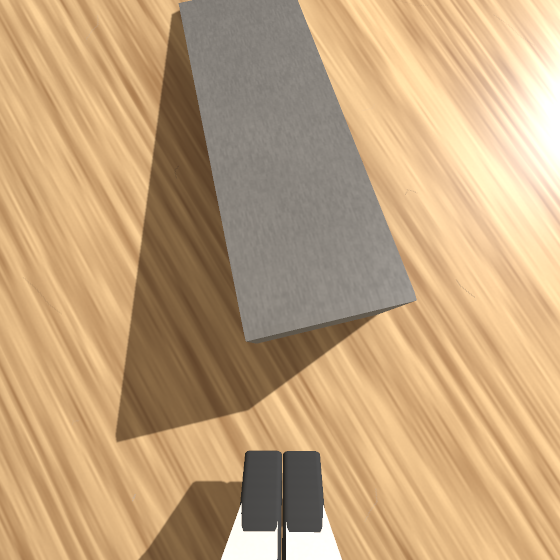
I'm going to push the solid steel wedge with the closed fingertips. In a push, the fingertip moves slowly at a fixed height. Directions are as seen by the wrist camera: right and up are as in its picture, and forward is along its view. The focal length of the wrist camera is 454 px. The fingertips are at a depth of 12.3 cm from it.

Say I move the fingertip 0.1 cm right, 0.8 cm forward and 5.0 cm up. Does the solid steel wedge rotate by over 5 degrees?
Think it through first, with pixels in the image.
The push goes from (282, 474) to (284, 290).
In the image, it goes mostly up.
The center of mass is at (286, 186).
The push's line passes through the center of mass.
Pushing up, through the center of mass, slides it with almost no turn.
Answer: No
